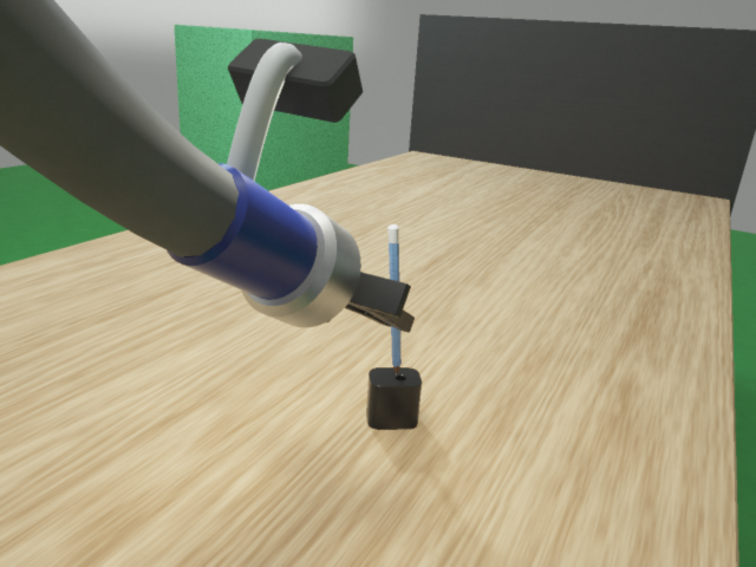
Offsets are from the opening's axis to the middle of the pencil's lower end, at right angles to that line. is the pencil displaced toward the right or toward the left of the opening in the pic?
toward the left
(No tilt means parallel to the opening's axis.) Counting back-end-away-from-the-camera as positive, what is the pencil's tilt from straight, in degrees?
-4 degrees
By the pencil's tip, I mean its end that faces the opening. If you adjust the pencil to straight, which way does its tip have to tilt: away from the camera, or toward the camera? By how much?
Toward the camera, 4 degrees
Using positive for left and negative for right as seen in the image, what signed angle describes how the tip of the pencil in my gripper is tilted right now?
-5°
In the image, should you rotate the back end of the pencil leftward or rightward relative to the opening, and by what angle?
Rightward, 5°
